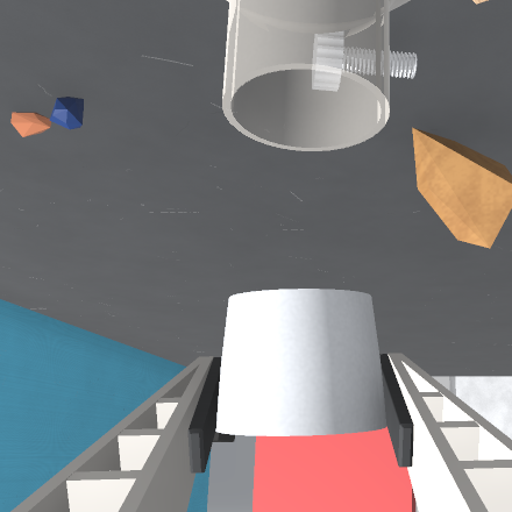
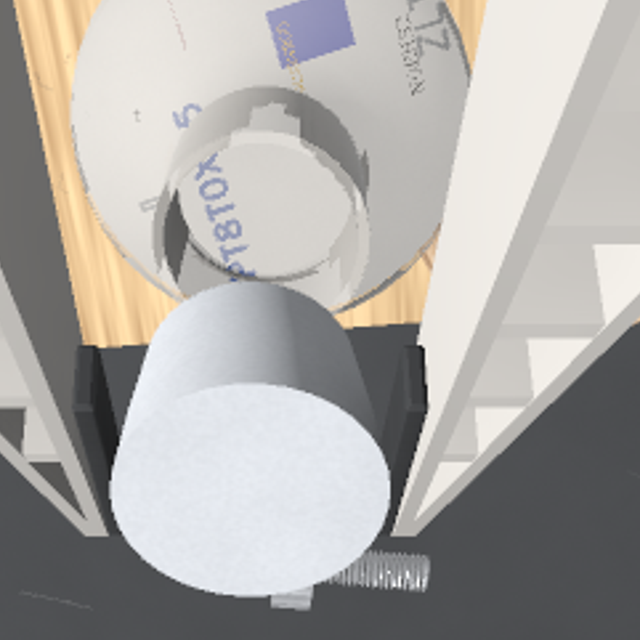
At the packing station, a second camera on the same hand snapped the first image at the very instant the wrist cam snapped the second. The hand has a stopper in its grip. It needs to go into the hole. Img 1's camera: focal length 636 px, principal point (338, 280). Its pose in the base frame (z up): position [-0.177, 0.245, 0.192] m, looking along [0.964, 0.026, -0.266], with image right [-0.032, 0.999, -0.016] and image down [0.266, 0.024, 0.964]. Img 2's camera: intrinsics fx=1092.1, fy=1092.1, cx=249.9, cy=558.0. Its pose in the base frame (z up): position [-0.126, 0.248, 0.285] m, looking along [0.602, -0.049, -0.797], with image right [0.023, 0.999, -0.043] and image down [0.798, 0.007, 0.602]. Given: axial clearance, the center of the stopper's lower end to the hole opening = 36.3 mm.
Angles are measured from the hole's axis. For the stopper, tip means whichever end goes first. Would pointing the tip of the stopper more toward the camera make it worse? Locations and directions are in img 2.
Yes

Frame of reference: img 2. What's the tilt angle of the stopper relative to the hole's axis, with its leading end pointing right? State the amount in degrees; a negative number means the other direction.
-3.0

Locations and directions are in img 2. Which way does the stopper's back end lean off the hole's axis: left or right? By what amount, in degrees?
right, 3.0°

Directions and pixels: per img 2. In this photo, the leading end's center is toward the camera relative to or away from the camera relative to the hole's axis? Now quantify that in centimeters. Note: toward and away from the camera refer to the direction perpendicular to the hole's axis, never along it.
away, 0.3 cm

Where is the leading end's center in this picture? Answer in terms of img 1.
(300, 298)

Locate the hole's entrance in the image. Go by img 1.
(306, 112)

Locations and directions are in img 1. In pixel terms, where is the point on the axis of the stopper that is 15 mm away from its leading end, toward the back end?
(301, 380)

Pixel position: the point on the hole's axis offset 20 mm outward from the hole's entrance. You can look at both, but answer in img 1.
(303, 209)

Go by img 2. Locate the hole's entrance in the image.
(260, 243)

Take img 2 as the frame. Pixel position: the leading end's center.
(250, 375)

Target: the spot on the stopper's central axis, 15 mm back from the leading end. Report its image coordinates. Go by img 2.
(250, 451)

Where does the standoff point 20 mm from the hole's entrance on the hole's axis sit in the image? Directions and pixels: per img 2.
(255, 298)

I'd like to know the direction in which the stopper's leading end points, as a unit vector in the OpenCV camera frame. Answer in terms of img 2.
[0.00, -0.70, 0.72]

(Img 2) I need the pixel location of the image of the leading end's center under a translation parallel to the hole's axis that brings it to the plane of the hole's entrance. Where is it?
(260, 262)

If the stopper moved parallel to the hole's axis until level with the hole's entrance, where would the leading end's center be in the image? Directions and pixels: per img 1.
(306, 120)
